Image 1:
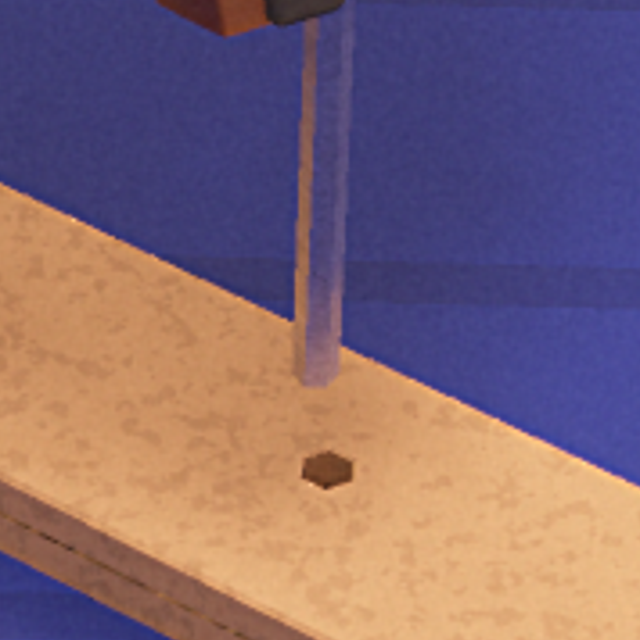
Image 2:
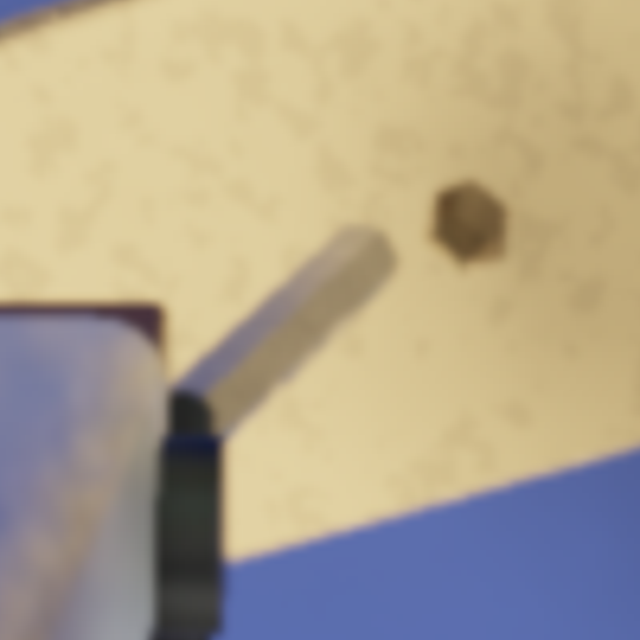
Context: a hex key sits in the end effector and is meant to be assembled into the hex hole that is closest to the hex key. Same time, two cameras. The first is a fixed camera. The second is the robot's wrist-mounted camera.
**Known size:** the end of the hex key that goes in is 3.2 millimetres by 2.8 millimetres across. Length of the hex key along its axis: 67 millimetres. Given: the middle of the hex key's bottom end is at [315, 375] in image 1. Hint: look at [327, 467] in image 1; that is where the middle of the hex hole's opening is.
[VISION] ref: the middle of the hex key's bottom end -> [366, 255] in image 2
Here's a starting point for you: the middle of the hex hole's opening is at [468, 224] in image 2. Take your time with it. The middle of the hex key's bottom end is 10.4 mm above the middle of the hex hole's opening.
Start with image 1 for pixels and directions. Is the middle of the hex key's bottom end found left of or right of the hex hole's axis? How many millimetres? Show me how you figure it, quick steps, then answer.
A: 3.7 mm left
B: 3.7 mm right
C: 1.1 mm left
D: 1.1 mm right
Tip at [315, 375], hex hole at [327, 467]
Gap along the axis ≈ 10.4 mm
Pushed straight in, it lands at [311, 485]
Its miss has a component of 15.5 px left
Scale that way ≈ 14.26 px/mm
Offset = 15.5 / 14.26 = 1.1 mm
=> C
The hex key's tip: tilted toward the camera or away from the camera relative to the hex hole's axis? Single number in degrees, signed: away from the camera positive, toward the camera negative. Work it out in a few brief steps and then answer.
Tip at [315, 375]
30 mm back along its center line: [328, 35]
If it were straight, that would be at [328, 36]
The difference has a component of 0.3 px away from the camera
At about 9.49 px/mm, that's 0.3 / 9.49 = 0.0 mm
Its tail end leans asin(0.0 / 30) = 0° that way
=> 0
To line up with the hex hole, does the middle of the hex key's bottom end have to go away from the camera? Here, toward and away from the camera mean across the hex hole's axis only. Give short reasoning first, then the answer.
Image 1: tip at [315, 375], hex hole at [327, 467]
Image 2: tip at [366, 255], hex hole at [468, 224]
Let g be the gap along the axis, d the offset away from image 1's camera, and s the offset to the right in image 1
s ≈ -1.1 mm
In image 1 it looks 6.3 mm out along the axis: 0.73 g + 0.68 d = 6.3
In image 2 it looks -2.0 mm across the axis (down is positive): 0.99 d + 0.14 s = -2.0
Solving: g = 10.4 mm, d = -1.9 mm
=> Yes
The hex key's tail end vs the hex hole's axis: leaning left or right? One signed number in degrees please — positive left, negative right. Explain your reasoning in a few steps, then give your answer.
Tip at [315, 375]
30 mm back along its center line: [328, 35]
If it were straight, that would be at [328, 36]
The difference has a component of 0.9 px right
At about 15.36 px/mm, that's 0.9 / 15.36 = 0.1 mm
Its tail end leans asin(0.1 / 30) = 0° that way
=> 0
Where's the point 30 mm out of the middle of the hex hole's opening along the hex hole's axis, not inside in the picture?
[340, 140]
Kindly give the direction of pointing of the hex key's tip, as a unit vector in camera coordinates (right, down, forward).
[-0.05, 0.78, 0.62]
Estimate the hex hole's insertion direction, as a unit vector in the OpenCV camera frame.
[-0.05, 0.78, 0.62]
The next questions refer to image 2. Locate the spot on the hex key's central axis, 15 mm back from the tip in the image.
[232, 381]
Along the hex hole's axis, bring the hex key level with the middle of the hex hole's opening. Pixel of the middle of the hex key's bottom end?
[447, 179]
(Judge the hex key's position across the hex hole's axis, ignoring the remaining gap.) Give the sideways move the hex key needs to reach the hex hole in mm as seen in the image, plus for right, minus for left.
+1.0 mm
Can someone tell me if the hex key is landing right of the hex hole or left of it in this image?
It's landing left of it.
